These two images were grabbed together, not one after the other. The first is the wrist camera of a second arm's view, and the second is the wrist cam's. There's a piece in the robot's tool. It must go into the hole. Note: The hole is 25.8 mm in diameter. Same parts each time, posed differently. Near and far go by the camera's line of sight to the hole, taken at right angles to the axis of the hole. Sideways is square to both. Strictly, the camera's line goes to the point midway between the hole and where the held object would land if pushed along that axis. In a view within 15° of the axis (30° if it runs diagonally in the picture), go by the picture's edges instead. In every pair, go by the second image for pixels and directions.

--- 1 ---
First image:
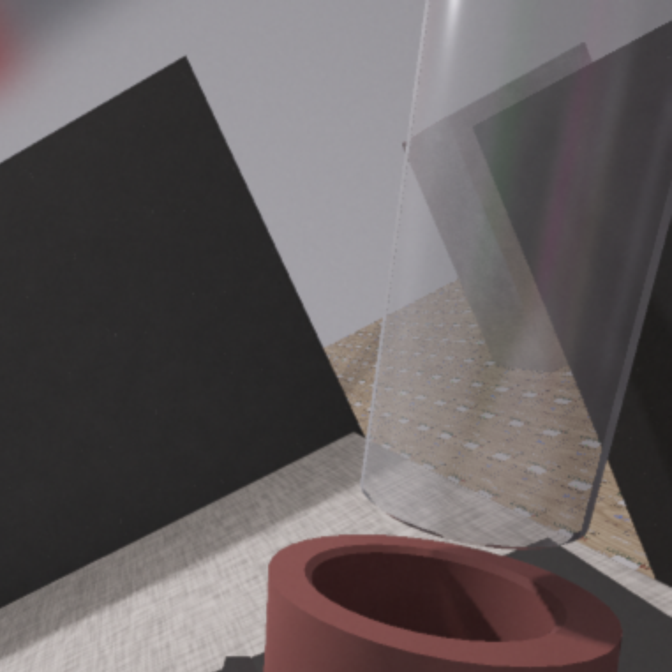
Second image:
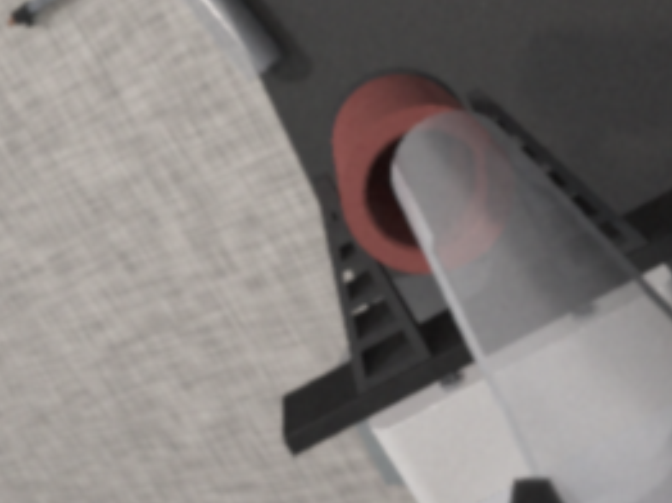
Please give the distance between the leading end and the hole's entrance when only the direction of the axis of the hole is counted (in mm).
8.4 mm

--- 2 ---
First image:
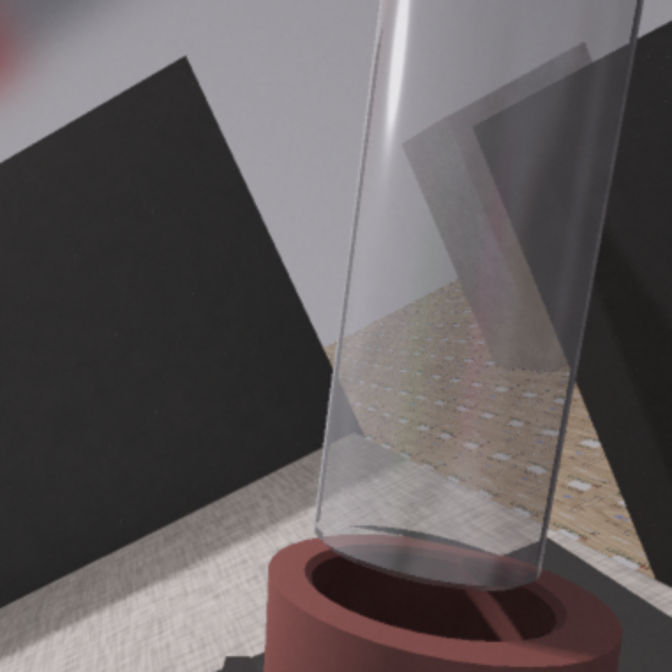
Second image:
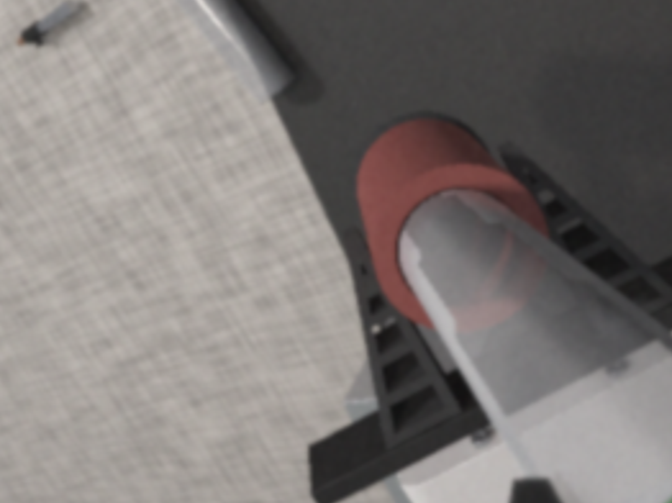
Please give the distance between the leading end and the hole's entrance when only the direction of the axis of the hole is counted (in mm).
3.1 mm

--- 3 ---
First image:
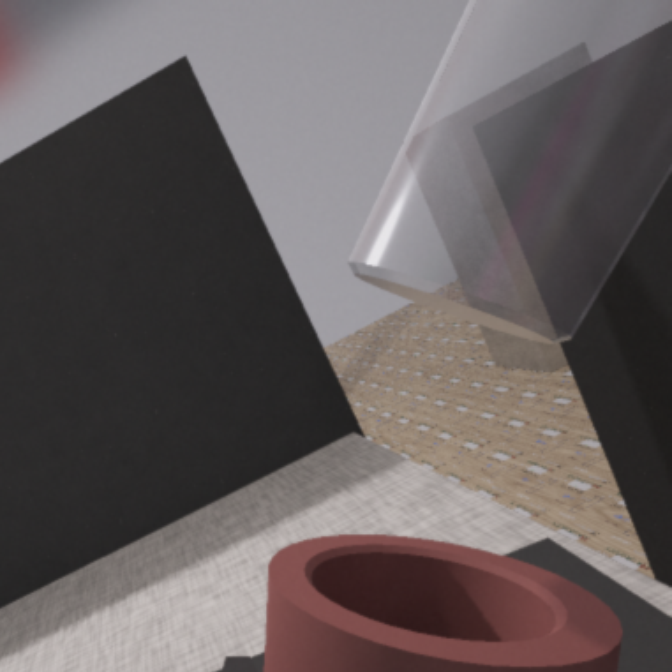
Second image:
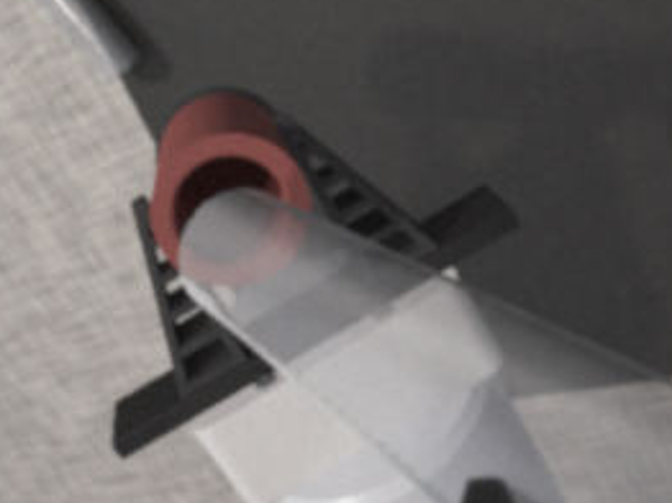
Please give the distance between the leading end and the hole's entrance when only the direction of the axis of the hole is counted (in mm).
32.8 mm

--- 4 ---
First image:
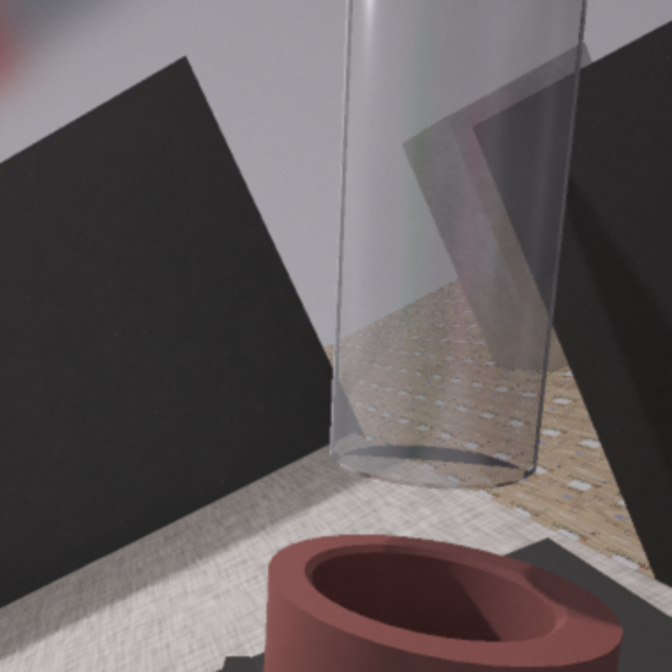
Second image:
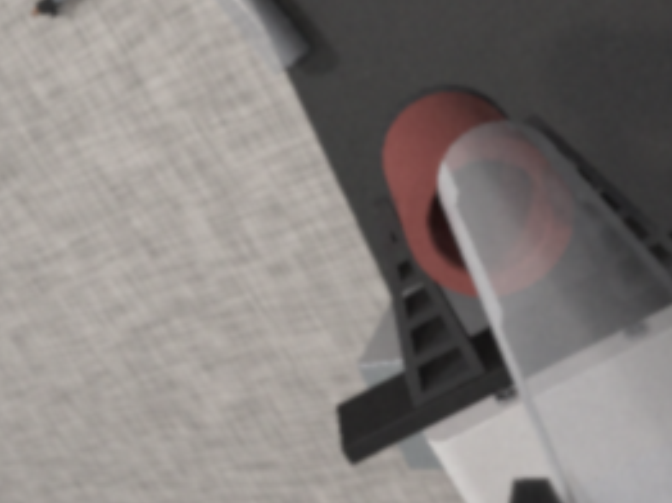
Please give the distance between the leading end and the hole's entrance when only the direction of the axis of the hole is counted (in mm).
12.2 mm

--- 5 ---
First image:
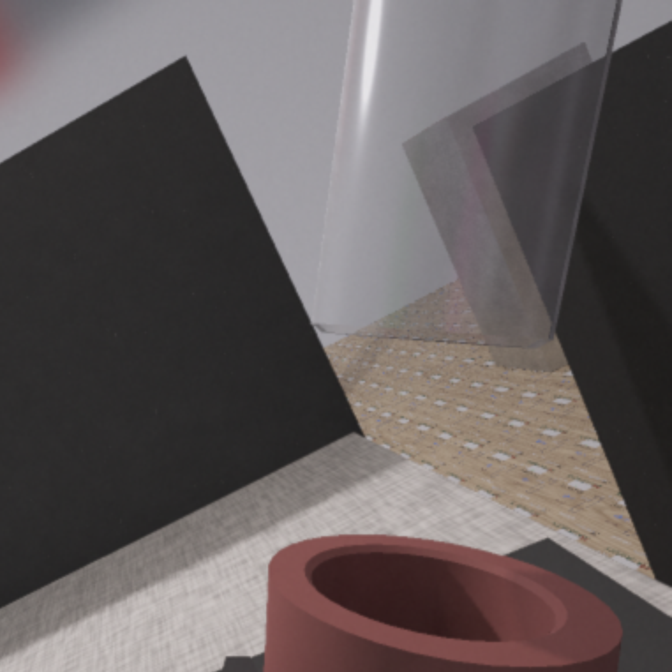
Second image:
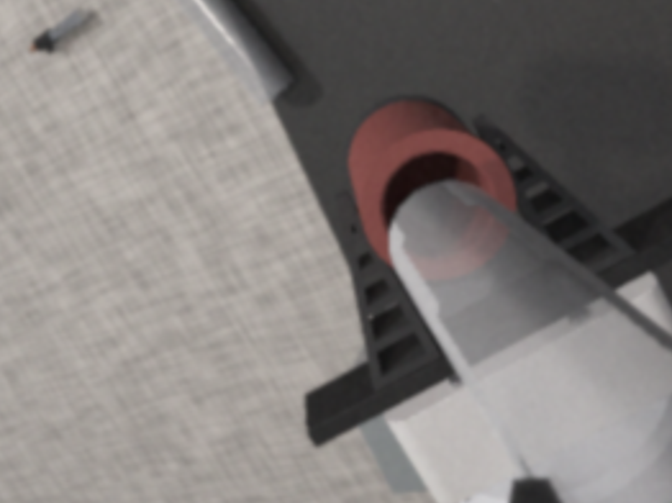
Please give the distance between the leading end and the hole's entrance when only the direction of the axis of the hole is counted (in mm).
29.1 mm
